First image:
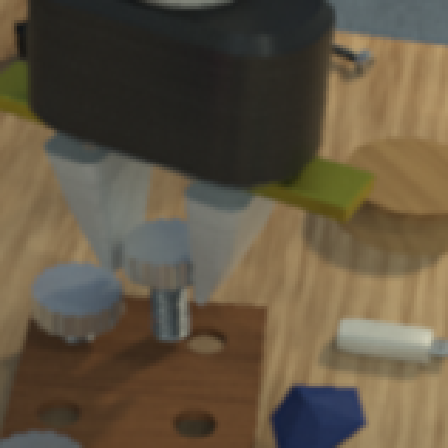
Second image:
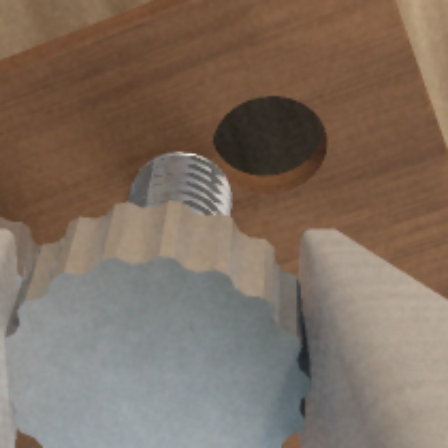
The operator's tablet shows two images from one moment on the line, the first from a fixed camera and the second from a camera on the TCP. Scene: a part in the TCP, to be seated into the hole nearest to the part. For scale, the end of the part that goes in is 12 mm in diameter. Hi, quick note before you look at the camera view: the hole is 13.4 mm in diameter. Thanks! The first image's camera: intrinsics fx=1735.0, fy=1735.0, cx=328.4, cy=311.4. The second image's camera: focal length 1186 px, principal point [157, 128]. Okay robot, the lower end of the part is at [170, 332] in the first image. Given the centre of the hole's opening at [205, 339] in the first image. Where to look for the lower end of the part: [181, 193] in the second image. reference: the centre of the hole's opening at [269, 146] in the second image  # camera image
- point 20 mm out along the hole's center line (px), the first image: [208, 290]
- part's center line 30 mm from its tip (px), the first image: [167, 252]
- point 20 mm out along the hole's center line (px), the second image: [285, 249]
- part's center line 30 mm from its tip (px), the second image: [157, 358]
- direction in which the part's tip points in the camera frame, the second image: [0.10, -0.47, 0.88]
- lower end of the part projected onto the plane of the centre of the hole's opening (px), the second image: [181, 181]
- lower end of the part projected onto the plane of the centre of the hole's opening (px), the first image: [170, 338]
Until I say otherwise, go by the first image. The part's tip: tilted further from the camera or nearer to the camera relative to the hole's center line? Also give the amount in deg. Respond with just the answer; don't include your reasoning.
nearer, 4.6°
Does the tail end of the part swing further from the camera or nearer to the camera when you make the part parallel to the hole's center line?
nearer
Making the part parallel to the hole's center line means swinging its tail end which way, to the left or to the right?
right
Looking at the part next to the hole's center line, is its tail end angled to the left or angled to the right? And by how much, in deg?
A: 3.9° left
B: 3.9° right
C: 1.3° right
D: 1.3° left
A
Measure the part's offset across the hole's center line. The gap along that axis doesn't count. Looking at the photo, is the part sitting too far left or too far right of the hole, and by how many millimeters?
Too far left, 11.3 mm
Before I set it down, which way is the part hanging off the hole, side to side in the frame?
Left
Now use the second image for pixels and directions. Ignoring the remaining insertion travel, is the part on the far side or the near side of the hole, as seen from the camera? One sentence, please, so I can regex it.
It is on the far side.
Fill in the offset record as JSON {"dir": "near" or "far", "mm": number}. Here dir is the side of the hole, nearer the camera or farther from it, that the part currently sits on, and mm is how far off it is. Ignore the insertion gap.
{"dir": "far", "mm": 3.8}
